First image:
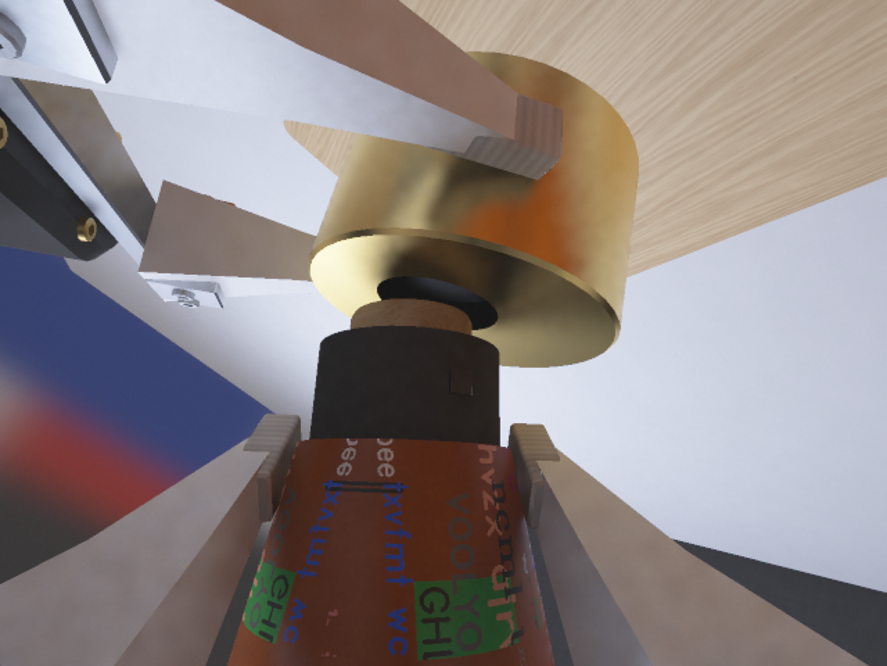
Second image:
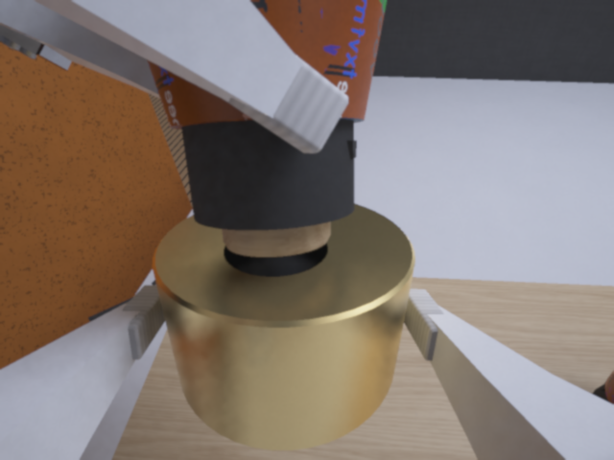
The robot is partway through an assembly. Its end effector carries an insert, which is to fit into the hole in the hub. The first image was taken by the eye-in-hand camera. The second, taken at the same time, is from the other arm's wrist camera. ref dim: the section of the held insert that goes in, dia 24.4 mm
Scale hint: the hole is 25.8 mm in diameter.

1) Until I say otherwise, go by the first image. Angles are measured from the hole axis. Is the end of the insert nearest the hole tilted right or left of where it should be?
left
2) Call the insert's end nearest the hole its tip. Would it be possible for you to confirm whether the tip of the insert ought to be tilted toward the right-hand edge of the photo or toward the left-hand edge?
It ought to be tilted toward the right-hand edge.
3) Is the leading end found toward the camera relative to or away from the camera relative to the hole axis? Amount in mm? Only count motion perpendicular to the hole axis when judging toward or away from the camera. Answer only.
toward, 0.2 mm
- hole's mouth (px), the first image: (436, 306)
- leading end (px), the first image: (412, 319)
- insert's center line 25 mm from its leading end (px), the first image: (405, 446)
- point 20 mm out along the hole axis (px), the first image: (412, 399)
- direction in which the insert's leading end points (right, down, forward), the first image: [0.03, -0.95, 0.30]
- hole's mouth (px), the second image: (276, 247)
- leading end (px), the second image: (277, 239)
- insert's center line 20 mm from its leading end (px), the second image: (271, 150)
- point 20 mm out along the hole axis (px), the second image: (273, 168)
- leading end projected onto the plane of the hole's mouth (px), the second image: (278, 255)
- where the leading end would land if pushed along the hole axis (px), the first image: (417, 300)
